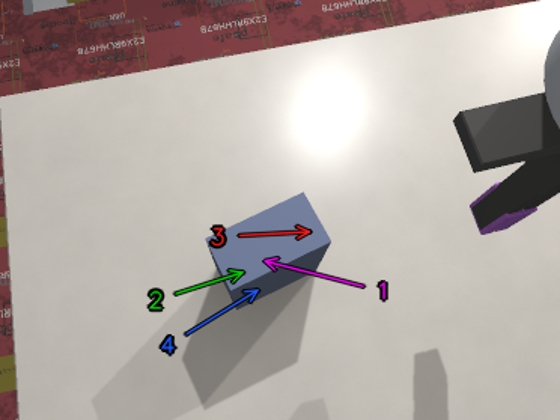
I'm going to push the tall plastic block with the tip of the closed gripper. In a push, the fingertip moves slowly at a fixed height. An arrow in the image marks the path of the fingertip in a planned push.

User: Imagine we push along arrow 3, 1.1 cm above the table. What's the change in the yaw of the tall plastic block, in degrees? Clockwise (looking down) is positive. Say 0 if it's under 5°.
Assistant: 19
